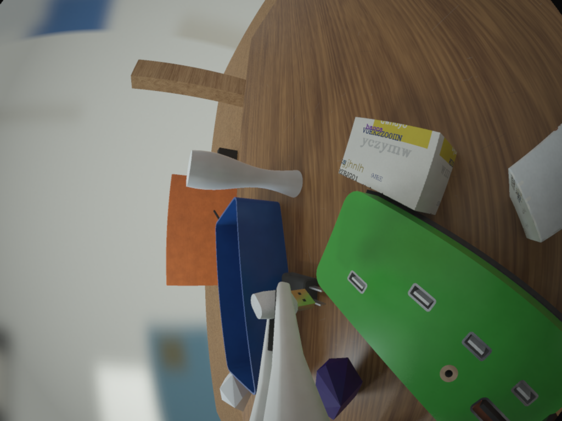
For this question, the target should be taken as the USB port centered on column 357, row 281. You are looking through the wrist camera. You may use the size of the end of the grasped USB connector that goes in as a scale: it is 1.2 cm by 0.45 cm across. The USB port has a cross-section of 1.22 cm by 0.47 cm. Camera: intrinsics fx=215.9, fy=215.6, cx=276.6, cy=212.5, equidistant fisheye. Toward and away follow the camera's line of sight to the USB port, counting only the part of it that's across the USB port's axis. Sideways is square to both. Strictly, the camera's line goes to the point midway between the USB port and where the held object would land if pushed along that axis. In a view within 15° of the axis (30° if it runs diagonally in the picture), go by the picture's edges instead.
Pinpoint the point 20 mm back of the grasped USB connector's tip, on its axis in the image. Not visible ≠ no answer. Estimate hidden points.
(277, 303)

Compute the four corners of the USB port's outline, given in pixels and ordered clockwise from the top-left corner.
(352, 272), (365, 285), (362, 292), (348, 278)

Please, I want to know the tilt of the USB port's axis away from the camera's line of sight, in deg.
41

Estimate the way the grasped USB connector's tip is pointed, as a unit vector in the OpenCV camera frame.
[0.88, 0.07, 0.48]

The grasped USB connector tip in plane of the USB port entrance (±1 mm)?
No

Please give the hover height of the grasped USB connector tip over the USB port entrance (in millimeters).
21.0

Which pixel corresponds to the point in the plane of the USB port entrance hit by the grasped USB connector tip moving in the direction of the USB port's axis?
(336, 292)

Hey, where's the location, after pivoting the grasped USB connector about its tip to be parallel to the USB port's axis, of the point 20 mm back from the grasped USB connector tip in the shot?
(277, 303)

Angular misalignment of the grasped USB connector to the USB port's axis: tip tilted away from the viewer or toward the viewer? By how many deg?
0°

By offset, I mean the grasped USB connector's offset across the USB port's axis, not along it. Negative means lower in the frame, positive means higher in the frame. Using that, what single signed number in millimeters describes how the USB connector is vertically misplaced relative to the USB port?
-3.7 mm

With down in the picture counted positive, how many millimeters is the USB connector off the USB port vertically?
3.7 mm

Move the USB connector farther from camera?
No

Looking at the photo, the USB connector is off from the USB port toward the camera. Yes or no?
No

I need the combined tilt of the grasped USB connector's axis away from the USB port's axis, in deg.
0
